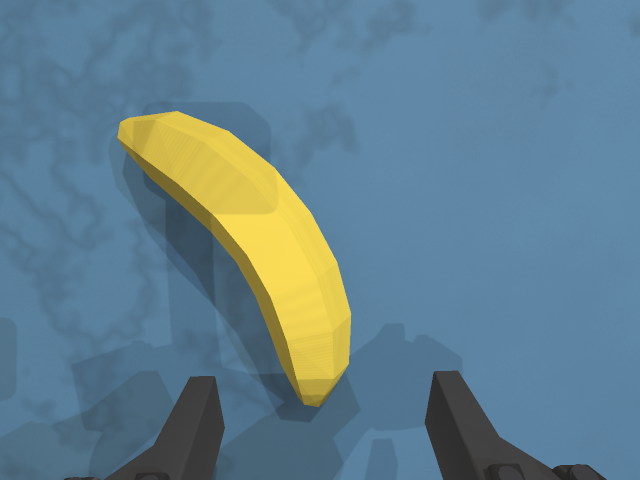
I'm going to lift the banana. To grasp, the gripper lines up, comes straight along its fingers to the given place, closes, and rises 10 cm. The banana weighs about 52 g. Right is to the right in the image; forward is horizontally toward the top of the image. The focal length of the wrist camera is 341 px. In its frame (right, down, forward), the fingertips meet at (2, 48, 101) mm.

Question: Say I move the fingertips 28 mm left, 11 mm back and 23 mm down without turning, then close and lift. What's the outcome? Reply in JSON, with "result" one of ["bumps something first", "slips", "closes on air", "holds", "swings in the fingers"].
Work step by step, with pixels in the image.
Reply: Open fingertips: (162, 396) and (332, 392)
Their height above the table: 7 mm
Way in: a finger hits the banana at (333, 381).
Answer: {"result": "bumps something first"}

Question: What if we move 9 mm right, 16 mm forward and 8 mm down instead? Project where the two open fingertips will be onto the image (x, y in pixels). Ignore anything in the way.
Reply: (253, 340) and (448, 336)

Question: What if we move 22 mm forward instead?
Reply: (218, 329) and (431, 325)

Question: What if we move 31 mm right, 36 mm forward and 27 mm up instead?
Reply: (327, 311) and (618, 305)

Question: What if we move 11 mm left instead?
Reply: (183, 403) and (393, 399)

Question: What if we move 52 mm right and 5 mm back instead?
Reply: (393, 418) and (598, 413)
